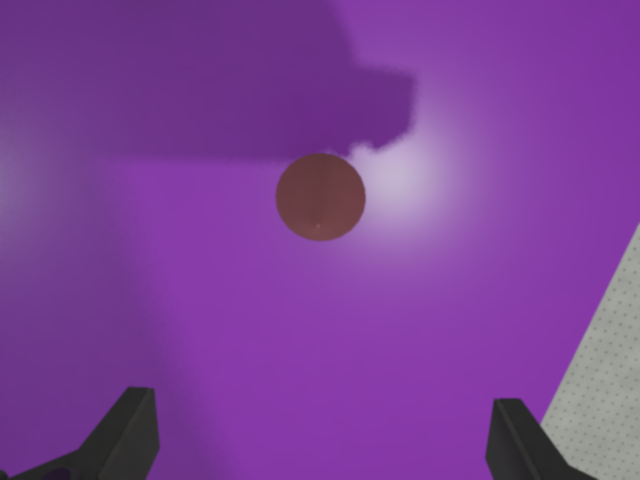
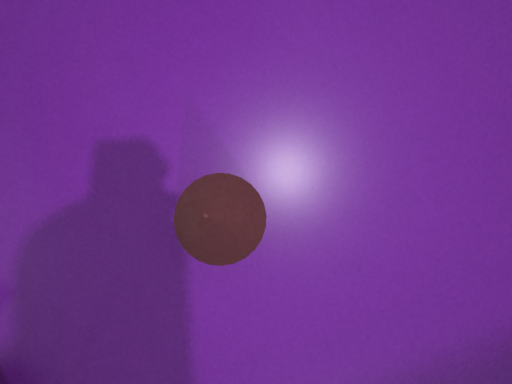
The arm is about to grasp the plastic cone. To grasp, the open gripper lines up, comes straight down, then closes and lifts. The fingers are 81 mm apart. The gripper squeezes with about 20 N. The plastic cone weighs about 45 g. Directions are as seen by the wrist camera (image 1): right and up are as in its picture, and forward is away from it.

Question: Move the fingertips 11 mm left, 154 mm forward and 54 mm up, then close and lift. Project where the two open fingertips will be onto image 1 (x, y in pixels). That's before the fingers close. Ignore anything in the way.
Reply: (227, 221) and (374, 225)

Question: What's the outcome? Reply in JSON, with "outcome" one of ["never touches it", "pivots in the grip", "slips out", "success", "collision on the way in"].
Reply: {"outcome": "success"}
